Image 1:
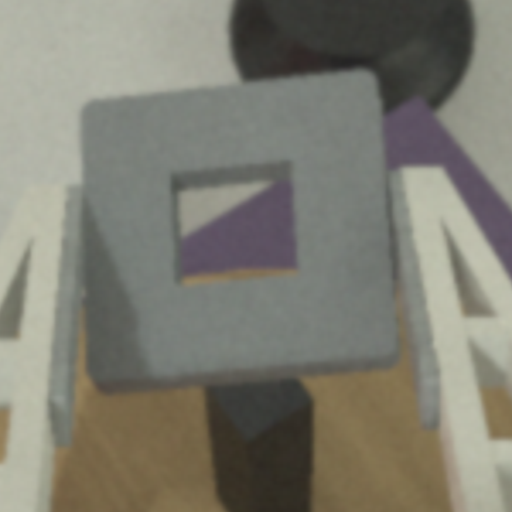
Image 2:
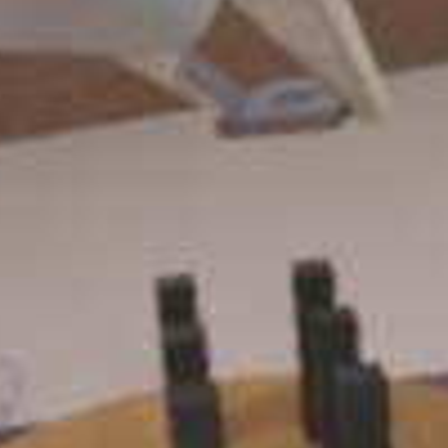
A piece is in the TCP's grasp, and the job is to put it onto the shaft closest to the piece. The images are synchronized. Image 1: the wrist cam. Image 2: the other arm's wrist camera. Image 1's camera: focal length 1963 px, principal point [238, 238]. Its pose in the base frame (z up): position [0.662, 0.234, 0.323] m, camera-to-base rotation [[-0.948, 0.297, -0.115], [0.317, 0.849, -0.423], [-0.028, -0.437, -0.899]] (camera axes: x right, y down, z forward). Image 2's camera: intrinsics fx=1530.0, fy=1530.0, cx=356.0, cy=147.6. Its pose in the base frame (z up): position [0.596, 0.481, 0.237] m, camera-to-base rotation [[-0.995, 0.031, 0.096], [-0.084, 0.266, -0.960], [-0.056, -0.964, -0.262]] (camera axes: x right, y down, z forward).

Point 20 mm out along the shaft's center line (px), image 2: [306, 181]
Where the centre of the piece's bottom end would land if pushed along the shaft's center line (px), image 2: [310, 263]
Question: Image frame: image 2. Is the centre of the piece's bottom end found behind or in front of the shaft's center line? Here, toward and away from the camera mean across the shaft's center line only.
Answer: Behind
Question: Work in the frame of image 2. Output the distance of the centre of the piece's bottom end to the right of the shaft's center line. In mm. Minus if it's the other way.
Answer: -0.3
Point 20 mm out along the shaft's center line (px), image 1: [254, 315]
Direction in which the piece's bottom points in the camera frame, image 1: [0.15, 0.37, 0.92]
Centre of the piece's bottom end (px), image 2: [300, 115]
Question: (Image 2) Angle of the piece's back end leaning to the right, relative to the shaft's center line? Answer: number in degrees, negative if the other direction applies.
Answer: -7.8
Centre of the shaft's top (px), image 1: [257, 388]
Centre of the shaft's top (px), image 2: [312, 266]
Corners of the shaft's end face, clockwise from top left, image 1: [201, 378], [269, 336], [314, 398], [246, 441]
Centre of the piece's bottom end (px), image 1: [240, 240]
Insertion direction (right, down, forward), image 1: [0.03, 0.44, 0.90]
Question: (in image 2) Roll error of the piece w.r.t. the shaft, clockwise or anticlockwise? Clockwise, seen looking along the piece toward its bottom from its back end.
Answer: Clockwise
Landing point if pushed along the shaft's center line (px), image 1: [249, 377]
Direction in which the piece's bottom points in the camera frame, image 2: [0.19, 0.94, 0.27]
